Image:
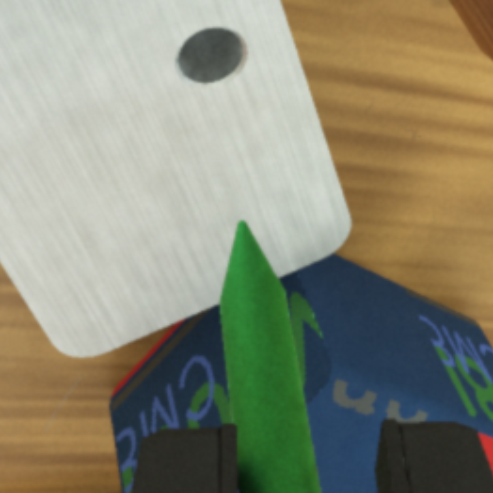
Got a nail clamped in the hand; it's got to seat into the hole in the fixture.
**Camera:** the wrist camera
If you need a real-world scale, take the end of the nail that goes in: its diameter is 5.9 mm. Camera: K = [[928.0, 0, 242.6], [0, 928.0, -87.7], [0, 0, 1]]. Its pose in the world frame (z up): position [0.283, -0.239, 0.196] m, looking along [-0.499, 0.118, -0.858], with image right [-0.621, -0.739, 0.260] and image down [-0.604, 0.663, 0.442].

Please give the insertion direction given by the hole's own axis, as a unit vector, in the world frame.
[0.00, 0.00, -1.00]
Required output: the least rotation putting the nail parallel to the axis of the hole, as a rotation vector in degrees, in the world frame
[7, -5, 0]
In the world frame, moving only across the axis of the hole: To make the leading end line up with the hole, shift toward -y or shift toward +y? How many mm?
2.7 mm -y
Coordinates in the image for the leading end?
(242, 223)
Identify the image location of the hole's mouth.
(211, 58)
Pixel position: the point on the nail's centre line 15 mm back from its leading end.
(261, 361)
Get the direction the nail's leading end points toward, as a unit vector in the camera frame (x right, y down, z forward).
[-0.11, -0.46, 0.88]
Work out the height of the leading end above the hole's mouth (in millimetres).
26.4
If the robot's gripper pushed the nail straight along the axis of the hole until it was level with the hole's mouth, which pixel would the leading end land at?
(185, 64)
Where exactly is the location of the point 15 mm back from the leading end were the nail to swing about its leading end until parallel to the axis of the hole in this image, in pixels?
(289, 355)
